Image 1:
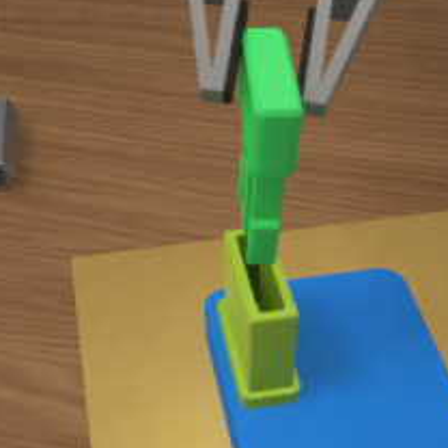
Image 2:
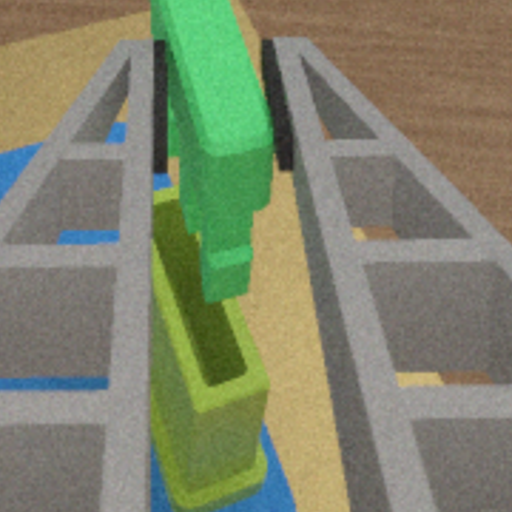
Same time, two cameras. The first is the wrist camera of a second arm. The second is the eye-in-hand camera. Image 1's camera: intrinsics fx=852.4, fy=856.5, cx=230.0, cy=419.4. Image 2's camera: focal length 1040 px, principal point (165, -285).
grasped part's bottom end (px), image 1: (256, 227)
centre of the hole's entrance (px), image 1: (259, 271)
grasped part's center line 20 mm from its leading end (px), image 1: (263, 151)
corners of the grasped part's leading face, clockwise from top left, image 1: (238, 193), (264, 193), (275, 264), (247, 264)
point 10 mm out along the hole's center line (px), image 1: (260, 238)
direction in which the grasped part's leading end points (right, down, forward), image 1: [-0.05, 0.63, 0.77]
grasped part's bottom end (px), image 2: (204, 213)
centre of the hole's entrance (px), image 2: (192, 285)
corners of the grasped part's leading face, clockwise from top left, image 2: (164, 143), (202, 135), (249, 293), (205, 304)
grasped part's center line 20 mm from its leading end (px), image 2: (205, 129)
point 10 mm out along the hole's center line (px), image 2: (196, 248)
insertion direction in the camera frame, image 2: [-0.05, 0.85, 0.53]
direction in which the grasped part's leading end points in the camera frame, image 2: [0.01, 0.84, 0.54]
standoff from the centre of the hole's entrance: 15.0 mm
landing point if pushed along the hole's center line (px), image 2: (197, 270)
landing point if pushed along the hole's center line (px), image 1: (254, 277)
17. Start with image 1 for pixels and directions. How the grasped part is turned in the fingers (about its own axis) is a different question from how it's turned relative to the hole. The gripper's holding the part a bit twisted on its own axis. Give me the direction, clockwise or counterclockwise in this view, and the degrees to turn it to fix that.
Clockwise, 12°
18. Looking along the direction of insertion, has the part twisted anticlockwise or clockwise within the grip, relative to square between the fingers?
anticlockwise
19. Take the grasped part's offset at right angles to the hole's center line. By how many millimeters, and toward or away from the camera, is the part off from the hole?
2.2 mm toward the camera.
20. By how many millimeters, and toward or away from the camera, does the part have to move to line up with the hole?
2.2 mm away from the camera.
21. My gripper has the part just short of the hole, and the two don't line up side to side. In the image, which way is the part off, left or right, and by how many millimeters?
Left, 1.2 mm
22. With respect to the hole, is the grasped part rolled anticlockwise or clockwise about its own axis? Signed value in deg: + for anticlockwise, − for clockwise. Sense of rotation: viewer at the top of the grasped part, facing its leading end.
-7
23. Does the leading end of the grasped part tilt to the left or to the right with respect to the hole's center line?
left
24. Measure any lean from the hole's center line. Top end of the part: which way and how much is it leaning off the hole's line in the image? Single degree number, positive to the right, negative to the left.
3°
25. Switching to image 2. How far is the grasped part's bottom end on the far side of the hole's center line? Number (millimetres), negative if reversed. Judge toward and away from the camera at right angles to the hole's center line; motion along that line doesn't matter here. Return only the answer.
+2.5
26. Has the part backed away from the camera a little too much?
Yes
